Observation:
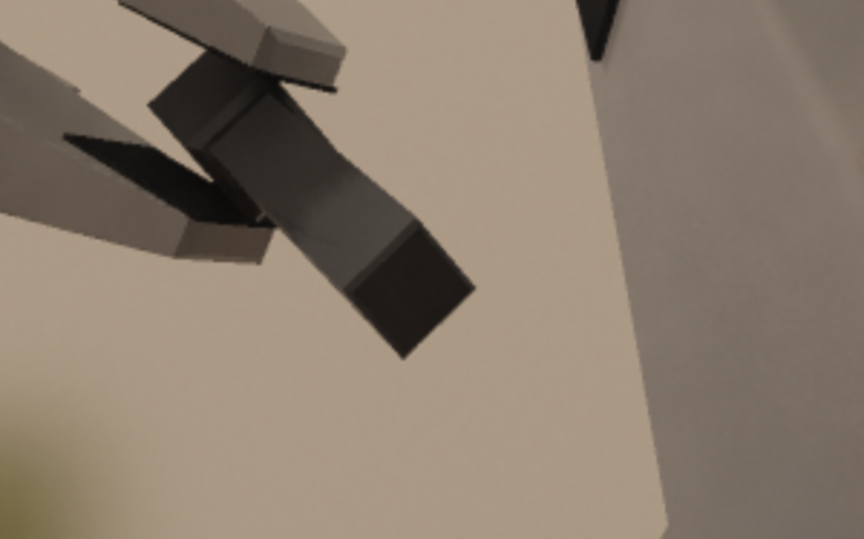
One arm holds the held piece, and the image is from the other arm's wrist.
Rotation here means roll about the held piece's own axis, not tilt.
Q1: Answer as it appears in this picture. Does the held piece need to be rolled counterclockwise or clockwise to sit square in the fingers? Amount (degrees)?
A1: 27° counterclockwise
